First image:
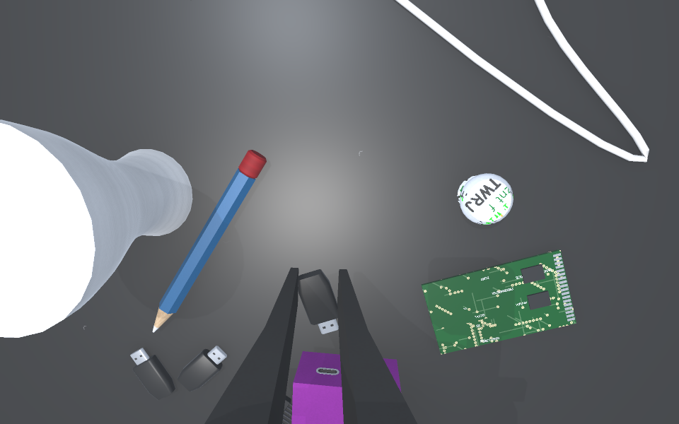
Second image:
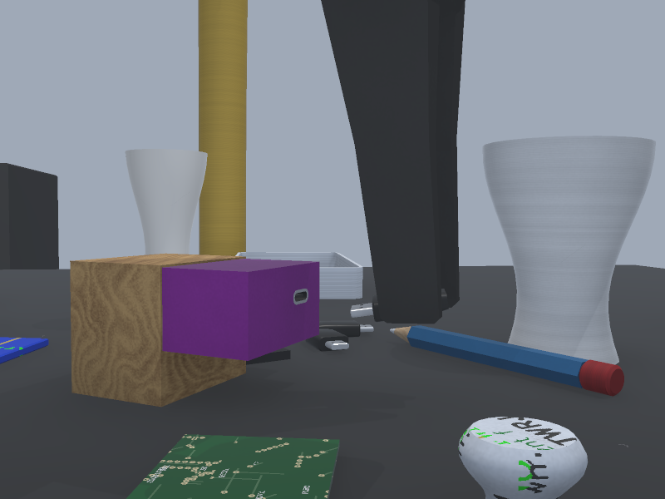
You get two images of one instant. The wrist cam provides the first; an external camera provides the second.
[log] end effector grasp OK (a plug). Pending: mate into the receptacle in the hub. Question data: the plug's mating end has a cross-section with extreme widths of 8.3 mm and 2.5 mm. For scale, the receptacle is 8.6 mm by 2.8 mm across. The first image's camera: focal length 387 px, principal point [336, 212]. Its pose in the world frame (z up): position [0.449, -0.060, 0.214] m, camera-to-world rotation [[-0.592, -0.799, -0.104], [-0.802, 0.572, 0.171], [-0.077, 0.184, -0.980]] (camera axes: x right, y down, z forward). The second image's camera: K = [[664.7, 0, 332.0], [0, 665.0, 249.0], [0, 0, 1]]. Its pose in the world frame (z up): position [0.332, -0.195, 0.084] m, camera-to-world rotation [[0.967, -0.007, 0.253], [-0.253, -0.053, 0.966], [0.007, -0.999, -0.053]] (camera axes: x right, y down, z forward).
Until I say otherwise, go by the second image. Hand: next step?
Swing the plug's rear end 12 degrees down in the image and 18 degrees closer to the camera, pivoting on its leading end. Roll it 6 degrees clockwise, as seen from its rear end. Shift the plug 0.4 cm up in the image and 0.1 cm closer to the camera. Then slide it straight in.
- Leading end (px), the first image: [330, 330]
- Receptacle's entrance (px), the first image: [327, 371]
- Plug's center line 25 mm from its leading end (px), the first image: [312, 283]
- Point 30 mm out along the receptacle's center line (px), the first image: [330, 308]
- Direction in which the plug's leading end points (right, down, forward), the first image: [0.30, 0.91, 0.30]
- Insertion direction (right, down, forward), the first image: [-0.05, 0.98, 0.19]
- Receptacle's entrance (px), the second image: [300, 296]
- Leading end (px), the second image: [351, 311]
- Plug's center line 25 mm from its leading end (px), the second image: [431, 300]
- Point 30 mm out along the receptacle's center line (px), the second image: [388, 302]
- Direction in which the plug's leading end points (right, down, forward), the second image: [-0.99, 0.14, 0.09]
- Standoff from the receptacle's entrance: 1.8 cm
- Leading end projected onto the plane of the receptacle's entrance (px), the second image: [300, 307]
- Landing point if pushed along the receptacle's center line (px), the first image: [328, 366]
